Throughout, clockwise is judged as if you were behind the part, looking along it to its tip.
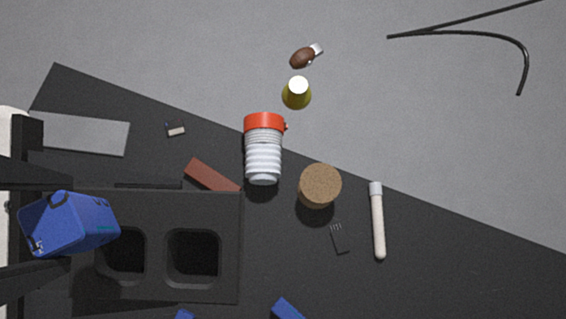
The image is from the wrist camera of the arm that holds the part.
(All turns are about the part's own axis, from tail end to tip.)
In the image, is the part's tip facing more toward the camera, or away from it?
Away
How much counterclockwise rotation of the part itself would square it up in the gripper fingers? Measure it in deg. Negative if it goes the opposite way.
-27
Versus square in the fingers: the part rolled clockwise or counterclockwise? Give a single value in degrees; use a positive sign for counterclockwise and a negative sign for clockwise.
27
